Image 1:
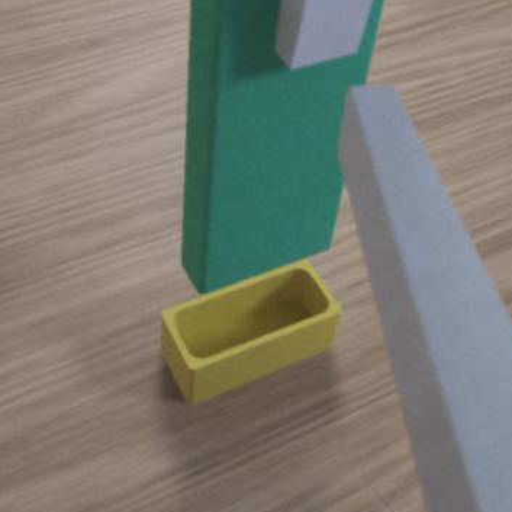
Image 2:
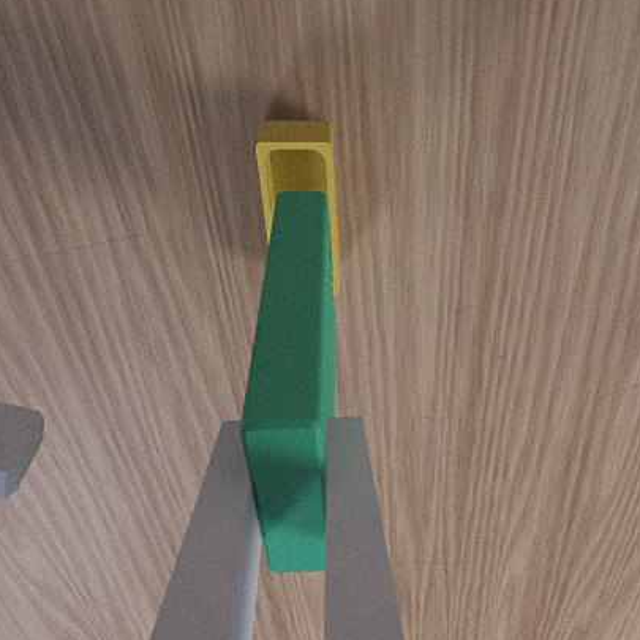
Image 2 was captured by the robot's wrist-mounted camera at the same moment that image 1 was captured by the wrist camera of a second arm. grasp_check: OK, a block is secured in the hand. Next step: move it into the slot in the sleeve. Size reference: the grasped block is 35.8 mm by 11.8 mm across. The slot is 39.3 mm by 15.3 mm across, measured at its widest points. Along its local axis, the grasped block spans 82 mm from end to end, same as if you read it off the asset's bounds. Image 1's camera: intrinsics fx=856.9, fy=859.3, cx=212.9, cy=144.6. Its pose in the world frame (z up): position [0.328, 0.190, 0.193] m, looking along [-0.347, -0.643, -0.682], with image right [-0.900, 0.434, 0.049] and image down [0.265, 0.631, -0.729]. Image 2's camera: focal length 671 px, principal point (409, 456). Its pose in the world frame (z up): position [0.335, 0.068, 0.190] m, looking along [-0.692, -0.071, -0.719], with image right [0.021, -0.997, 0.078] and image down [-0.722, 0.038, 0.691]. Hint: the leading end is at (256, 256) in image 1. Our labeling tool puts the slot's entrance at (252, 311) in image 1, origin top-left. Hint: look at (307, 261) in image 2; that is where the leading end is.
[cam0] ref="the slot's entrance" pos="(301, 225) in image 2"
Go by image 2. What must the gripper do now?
Move the block 2.4 mm to the left. Then guide it straight in.
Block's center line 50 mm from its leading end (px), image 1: (277, 95)
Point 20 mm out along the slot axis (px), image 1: (258, 260)
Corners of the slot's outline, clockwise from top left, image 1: (168, 314), (304, 265), (334, 308), (194, 363)
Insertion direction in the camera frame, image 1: [-0.05, 0.73, 0.68]
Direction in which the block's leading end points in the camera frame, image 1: [-0.05, 0.73, 0.68]
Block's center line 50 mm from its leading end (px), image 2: (299, 384)
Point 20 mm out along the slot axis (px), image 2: (298, 261)
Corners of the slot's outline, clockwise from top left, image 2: (262, 149), (325, 149), (334, 290), (280, 291)
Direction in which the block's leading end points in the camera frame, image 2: [-0.08, -0.69, 0.72]
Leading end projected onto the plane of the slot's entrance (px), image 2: (309, 227)
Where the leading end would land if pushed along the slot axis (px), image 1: (250, 303)

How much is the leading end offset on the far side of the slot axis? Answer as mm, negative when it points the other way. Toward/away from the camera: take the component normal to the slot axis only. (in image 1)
2.3

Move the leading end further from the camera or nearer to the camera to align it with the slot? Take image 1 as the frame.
Nearer
